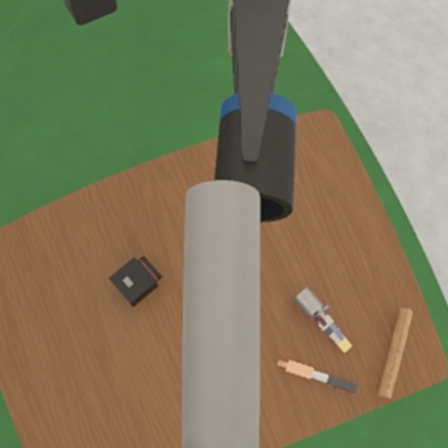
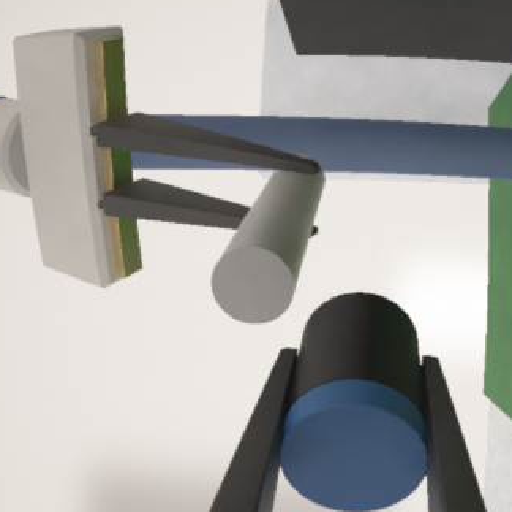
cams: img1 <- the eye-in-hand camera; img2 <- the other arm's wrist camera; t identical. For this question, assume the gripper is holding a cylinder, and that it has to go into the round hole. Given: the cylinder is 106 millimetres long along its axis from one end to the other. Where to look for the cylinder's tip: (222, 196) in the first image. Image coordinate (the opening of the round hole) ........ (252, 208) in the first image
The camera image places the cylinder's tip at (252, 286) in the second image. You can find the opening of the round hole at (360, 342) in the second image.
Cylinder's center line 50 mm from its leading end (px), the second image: (280, 222)
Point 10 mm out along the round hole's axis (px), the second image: (361, 321)
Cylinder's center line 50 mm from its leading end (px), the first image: (220, 370)
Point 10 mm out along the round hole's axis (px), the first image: (250, 235)

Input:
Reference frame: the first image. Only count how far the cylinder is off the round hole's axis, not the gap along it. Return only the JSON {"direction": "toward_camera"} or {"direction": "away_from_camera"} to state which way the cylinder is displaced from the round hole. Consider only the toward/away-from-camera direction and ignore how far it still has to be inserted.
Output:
{"direction": "toward_camera"}

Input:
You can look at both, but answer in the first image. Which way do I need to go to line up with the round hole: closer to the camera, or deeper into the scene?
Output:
Deeper into the scene.
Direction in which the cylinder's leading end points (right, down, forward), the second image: [-0.02, 0.46, -0.89]

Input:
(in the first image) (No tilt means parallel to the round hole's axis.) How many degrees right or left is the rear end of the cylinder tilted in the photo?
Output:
4° right.

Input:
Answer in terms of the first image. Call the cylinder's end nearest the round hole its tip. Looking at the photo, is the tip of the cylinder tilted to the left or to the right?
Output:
To the left.

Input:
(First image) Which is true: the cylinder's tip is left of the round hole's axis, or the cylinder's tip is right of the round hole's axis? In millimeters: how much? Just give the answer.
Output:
Left, 9.4 mm

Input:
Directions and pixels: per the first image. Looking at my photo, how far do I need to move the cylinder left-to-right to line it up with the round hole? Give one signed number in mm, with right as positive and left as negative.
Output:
+9.4 mm
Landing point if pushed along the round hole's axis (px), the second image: (246, 301)
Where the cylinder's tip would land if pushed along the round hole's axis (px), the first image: (224, 172)
